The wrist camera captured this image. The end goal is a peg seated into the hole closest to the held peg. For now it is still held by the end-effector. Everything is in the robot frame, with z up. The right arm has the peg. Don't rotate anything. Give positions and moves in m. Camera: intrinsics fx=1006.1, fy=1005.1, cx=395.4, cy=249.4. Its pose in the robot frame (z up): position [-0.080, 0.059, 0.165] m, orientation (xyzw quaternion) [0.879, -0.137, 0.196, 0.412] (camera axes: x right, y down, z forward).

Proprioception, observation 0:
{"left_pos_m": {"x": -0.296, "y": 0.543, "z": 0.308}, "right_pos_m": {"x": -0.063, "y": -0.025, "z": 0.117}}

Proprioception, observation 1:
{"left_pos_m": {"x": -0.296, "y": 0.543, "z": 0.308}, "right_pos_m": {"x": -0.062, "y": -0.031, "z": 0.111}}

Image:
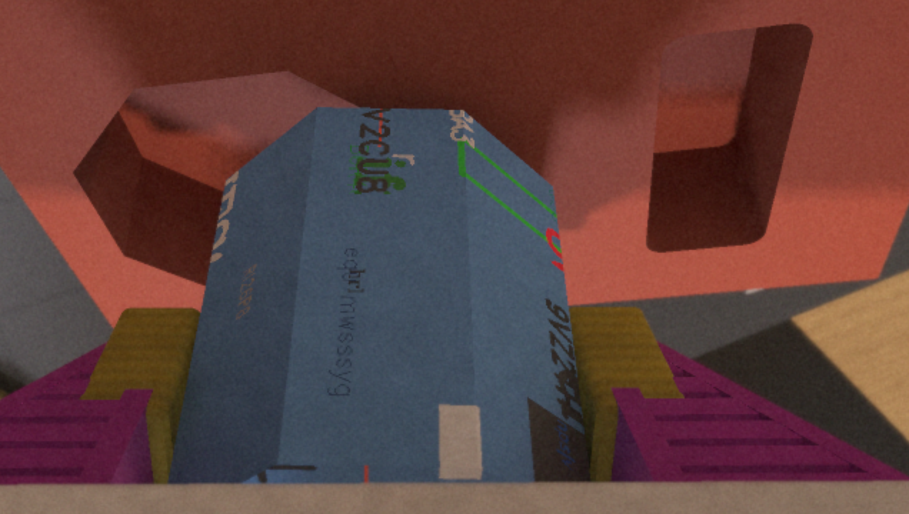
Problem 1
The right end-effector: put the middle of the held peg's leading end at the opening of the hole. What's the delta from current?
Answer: {"x": -0.011, "y": 0.000, "z": -0.012}
